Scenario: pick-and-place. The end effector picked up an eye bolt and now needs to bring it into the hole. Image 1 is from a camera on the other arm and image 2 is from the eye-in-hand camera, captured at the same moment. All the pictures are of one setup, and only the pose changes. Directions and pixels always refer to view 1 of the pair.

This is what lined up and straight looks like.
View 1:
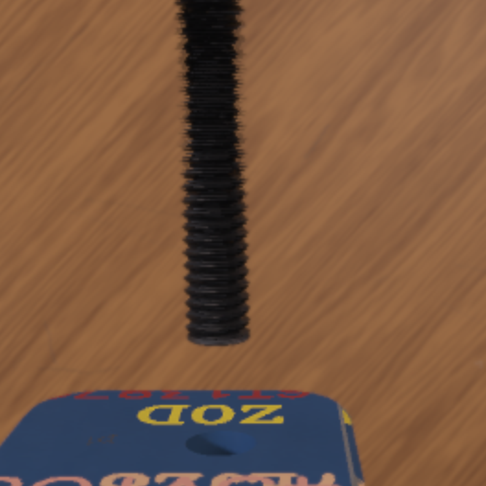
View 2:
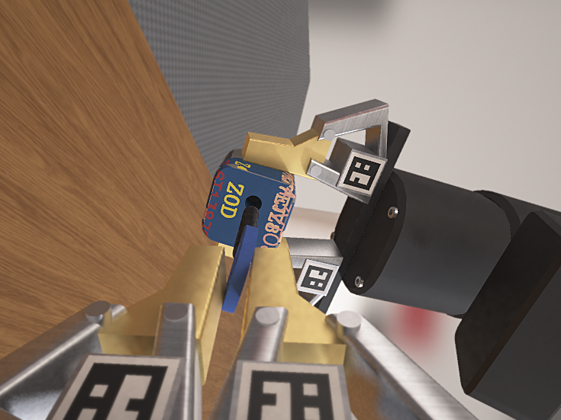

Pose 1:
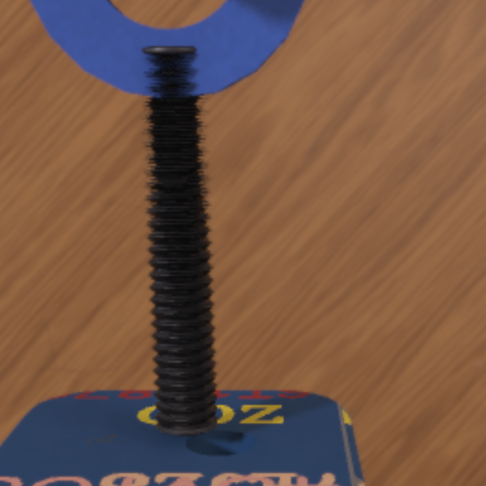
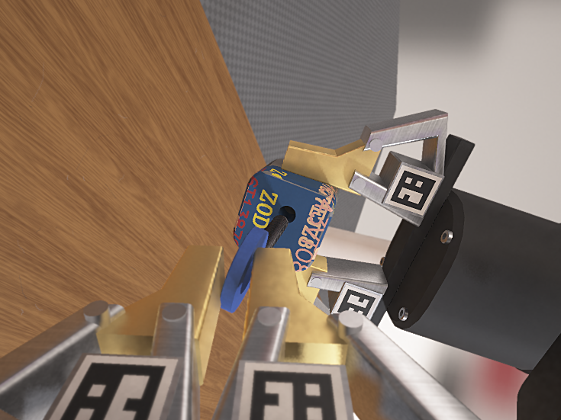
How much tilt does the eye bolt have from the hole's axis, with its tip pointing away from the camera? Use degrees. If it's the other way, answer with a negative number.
-1
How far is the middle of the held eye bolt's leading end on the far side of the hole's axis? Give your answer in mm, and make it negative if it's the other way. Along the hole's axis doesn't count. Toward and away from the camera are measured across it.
1
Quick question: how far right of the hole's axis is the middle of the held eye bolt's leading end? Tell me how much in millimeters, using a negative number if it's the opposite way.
-3

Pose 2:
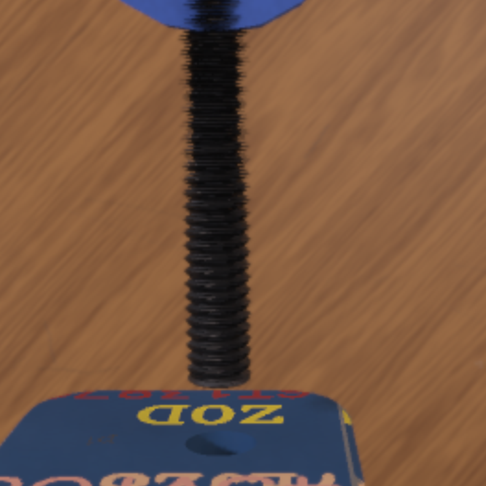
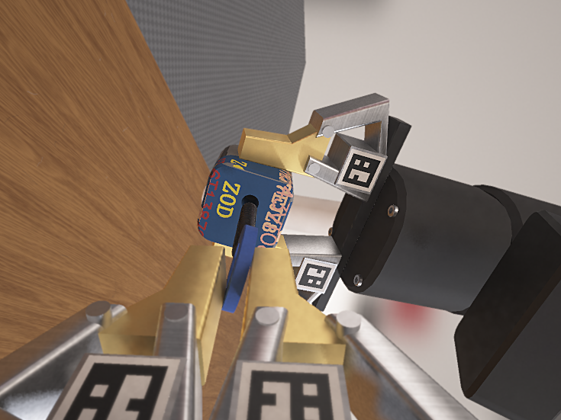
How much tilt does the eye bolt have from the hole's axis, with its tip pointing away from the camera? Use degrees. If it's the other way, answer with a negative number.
0
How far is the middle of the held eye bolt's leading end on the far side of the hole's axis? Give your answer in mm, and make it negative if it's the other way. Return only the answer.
0
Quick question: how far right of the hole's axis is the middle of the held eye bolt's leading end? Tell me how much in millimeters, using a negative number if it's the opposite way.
0

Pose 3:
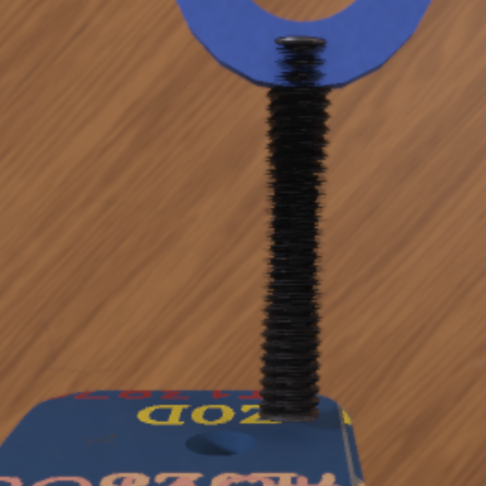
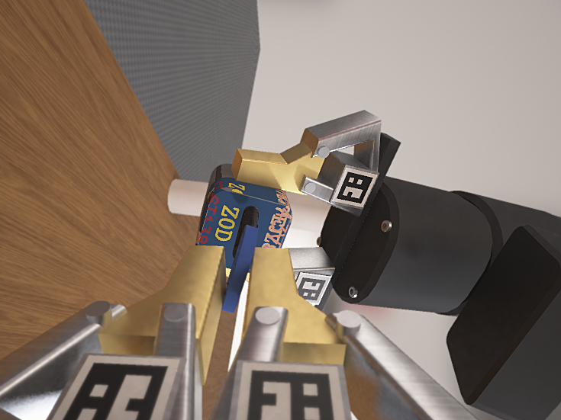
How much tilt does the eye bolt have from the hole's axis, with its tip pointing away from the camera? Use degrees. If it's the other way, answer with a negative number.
-8
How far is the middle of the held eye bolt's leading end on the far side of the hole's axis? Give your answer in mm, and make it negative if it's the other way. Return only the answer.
1
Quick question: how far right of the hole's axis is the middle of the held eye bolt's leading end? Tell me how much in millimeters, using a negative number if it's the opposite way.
6
